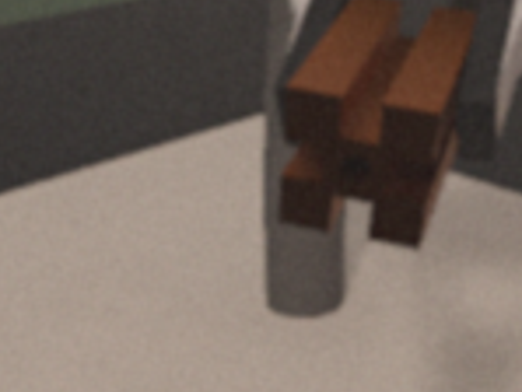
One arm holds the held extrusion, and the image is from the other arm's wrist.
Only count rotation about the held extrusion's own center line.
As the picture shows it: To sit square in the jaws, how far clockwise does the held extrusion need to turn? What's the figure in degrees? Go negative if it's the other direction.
-6.5
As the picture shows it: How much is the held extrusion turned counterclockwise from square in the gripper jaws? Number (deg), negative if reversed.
-6.5
